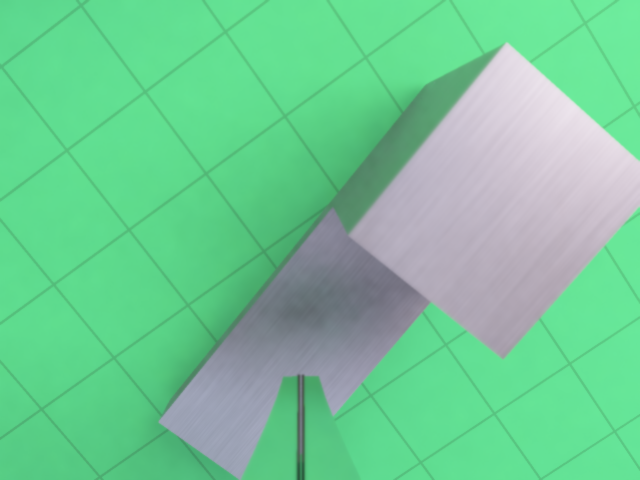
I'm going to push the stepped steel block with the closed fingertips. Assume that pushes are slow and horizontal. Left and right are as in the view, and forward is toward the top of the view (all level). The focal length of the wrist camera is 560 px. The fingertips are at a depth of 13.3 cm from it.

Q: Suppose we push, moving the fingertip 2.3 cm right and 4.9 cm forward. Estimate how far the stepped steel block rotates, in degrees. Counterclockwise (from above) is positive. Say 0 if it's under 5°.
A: -9
